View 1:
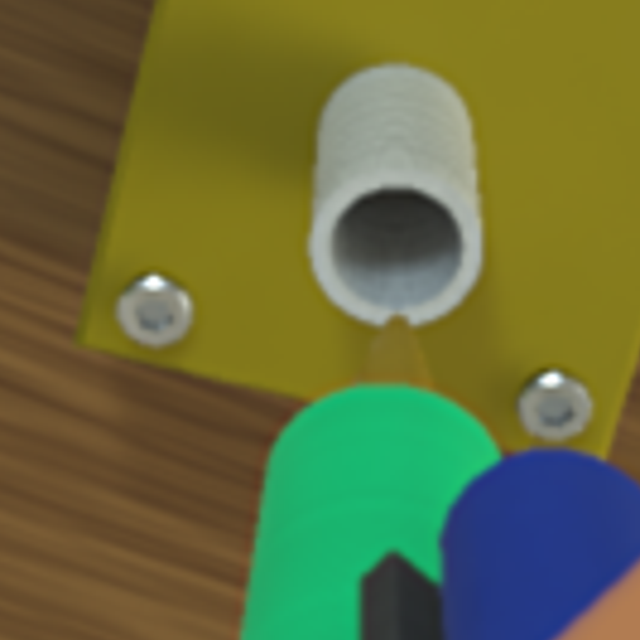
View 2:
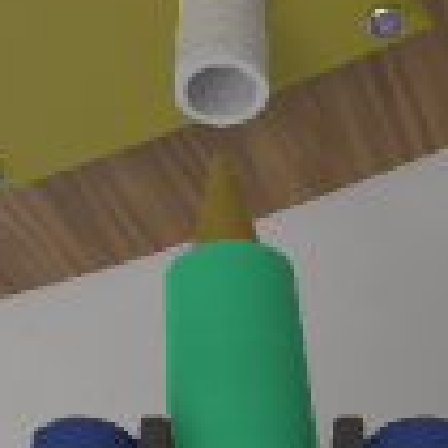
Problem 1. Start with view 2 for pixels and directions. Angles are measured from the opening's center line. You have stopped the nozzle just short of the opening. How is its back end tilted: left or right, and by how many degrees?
Right, 3°
